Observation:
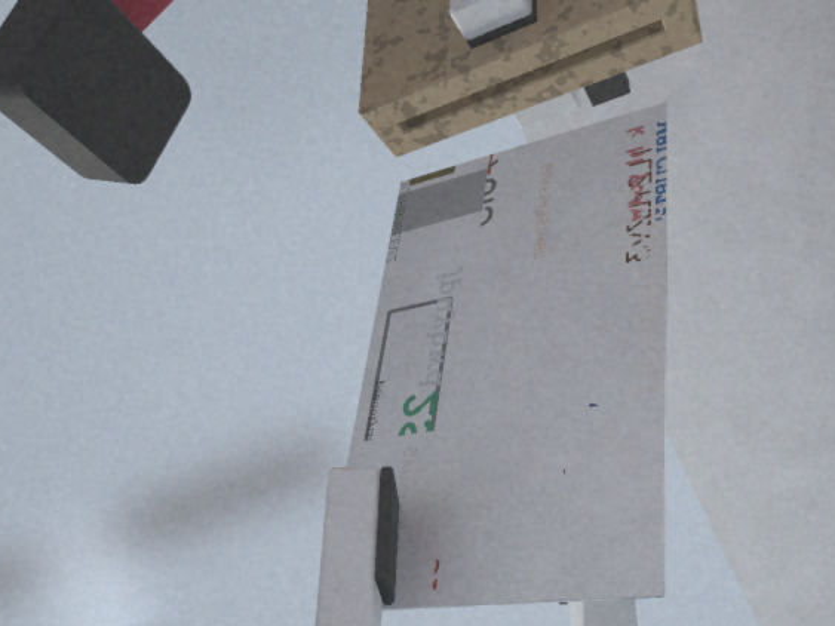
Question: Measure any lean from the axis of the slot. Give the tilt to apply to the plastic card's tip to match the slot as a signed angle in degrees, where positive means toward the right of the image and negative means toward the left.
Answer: -6°
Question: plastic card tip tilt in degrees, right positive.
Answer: 6
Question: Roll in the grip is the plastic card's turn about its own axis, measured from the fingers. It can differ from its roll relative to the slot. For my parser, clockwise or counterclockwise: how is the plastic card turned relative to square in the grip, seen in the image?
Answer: counterclockwise
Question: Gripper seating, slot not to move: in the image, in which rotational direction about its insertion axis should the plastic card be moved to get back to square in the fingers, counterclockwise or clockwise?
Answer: Clockwise
